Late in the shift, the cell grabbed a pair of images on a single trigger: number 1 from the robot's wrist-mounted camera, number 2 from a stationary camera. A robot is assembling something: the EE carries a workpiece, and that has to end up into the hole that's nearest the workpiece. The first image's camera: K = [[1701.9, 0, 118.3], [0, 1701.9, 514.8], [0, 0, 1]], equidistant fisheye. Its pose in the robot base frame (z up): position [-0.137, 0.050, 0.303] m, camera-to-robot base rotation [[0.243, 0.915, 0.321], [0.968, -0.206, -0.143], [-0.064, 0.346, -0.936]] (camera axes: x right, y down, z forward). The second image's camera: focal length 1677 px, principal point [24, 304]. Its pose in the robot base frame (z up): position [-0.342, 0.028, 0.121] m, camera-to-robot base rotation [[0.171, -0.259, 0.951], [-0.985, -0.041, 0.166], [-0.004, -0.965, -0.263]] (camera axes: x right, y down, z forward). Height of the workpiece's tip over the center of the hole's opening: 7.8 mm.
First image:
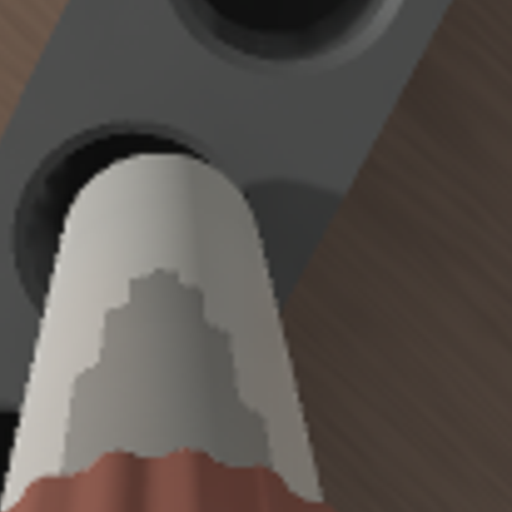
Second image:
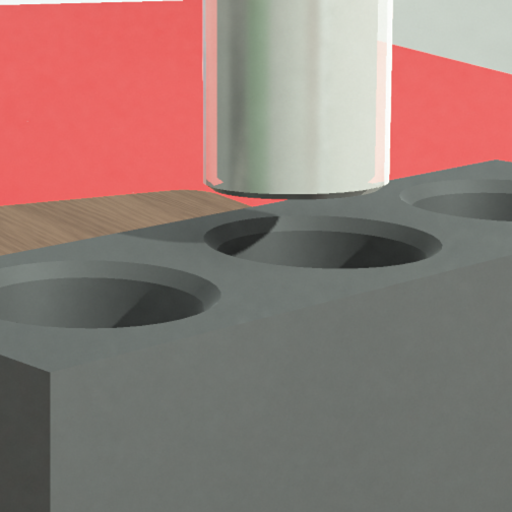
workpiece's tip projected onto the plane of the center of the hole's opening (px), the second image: [293, 238]
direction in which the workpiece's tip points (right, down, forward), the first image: [0.02, -0.39, 0.92]
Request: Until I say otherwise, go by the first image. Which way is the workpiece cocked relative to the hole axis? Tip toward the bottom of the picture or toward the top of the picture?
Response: up
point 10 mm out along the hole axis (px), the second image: [324, 174]
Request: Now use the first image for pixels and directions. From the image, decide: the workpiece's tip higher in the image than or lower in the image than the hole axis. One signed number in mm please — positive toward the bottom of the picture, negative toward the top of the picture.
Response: -0.7
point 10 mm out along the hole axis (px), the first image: [130, 255]
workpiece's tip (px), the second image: [295, 187]
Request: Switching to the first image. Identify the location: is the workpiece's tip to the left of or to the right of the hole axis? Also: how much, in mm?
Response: right, 4.1 mm
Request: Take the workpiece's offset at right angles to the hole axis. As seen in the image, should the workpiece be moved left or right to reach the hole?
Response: Left
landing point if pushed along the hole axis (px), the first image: [162, 237]
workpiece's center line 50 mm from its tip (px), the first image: [161, 356]
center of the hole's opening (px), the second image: [321, 240]
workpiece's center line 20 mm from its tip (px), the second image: [296, 51]
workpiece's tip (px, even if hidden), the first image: [160, 248]
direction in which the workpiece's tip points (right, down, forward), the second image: [0.03, 0.98, 0.21]
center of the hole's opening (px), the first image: [134, 241]
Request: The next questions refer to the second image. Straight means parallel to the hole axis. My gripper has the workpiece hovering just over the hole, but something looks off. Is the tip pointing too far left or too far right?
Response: Too far right.
